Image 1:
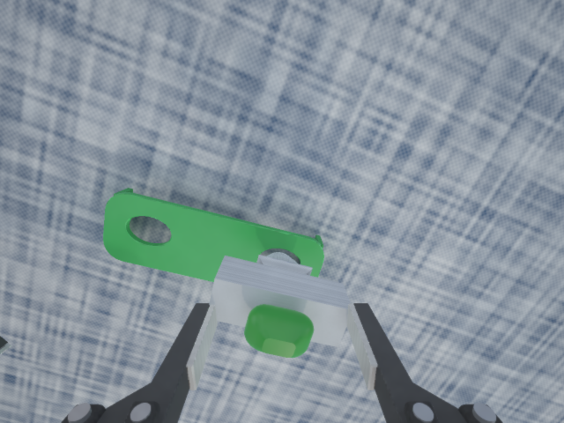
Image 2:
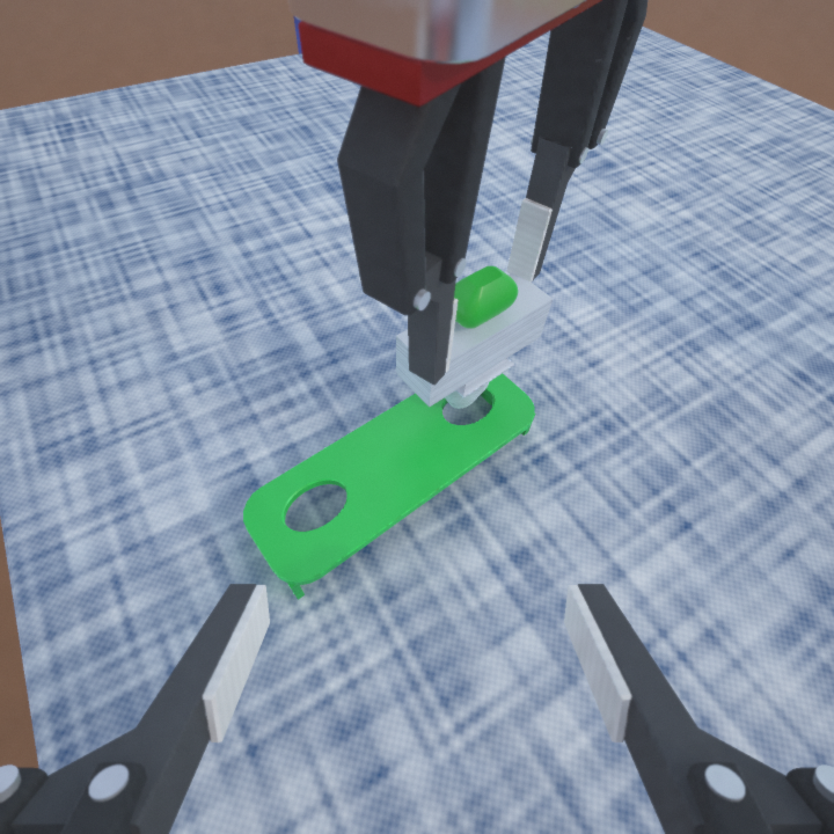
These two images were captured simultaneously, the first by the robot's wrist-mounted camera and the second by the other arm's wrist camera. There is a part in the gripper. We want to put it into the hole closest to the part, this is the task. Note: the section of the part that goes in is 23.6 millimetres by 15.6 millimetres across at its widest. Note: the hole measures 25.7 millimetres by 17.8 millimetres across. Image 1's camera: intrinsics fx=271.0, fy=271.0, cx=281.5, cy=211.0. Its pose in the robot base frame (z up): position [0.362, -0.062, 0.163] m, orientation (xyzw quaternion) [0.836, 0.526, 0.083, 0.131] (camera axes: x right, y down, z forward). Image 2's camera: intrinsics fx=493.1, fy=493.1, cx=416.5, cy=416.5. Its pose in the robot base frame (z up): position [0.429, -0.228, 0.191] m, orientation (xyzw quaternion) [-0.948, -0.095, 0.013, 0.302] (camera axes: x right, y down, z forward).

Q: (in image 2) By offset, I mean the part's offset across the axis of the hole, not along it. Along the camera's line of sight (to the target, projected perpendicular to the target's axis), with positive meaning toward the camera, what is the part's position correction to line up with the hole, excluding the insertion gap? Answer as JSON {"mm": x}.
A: {"mm": 1.5}
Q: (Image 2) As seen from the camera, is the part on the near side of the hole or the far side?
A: far
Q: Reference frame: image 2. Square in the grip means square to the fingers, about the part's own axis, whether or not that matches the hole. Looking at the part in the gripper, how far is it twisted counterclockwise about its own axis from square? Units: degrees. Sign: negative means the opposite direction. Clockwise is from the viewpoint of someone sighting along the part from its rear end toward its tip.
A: -15
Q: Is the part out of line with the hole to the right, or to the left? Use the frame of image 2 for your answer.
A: left
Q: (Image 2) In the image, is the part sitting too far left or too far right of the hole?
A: Left
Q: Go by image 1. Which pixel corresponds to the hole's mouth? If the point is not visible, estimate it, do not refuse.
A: (279, 262)
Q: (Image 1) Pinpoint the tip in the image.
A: (280, 259)
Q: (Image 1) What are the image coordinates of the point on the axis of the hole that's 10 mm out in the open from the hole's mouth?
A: (279, 271)
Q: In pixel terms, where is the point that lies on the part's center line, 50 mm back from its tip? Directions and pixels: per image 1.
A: (279, 317)
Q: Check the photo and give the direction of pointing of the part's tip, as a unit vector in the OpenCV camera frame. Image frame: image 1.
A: [0.00, -0.31, 0.95]
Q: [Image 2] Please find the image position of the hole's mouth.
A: (468, 404)
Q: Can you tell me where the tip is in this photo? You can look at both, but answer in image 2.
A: (462, 398)
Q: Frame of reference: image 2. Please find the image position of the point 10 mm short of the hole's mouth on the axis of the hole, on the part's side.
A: (471, 390)
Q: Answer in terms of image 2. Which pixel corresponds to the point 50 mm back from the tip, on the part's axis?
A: (478, 313)
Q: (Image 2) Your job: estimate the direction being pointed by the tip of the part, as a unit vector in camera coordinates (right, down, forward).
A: [-0.03, 0.58, 0.82]
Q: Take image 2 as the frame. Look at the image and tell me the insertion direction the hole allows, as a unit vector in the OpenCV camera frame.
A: [-0.03, 0.58, 0.82]
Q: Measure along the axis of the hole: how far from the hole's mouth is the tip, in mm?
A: 1.4 mm
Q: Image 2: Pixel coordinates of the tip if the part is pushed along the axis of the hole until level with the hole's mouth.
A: (462, 400)
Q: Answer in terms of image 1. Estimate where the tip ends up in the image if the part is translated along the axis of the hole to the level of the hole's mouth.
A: (280, 257)
